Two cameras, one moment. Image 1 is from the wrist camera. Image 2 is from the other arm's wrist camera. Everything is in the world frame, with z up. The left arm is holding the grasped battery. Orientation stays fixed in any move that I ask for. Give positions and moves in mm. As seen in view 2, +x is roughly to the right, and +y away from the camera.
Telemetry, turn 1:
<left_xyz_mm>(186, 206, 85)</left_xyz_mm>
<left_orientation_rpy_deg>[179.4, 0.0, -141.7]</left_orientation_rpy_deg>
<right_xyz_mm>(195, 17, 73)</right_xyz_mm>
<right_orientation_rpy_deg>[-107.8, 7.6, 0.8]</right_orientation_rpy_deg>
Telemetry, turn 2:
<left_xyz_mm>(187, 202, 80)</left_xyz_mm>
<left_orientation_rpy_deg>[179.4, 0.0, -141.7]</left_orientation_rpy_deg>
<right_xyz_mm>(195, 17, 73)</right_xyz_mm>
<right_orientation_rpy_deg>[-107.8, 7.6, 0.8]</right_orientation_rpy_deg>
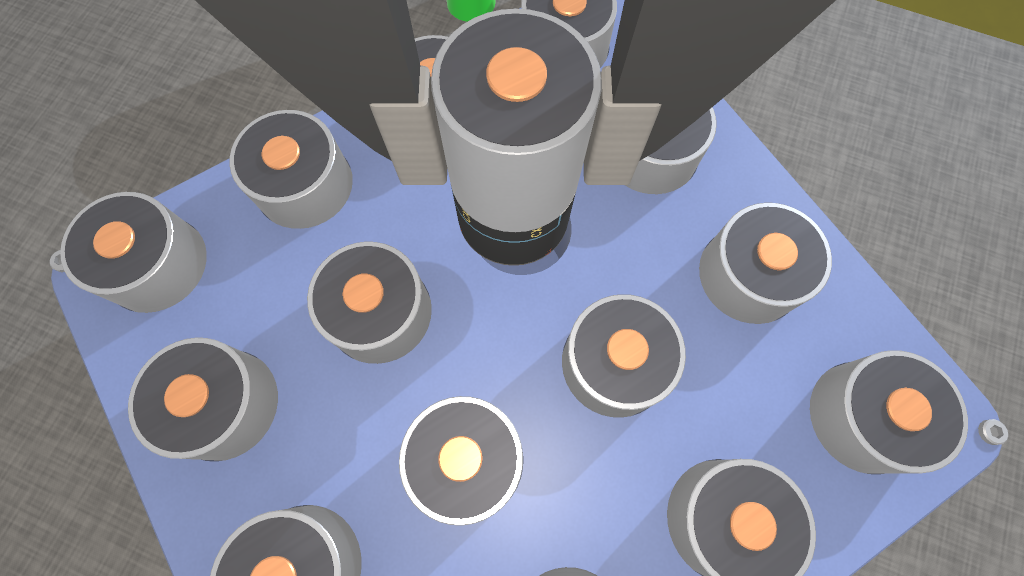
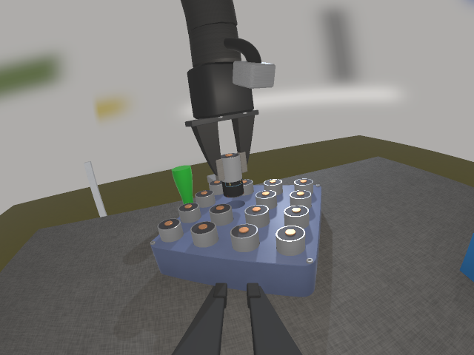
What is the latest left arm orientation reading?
[179.4, 0.0, -141.7]
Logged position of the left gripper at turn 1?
(186, 206, 85)
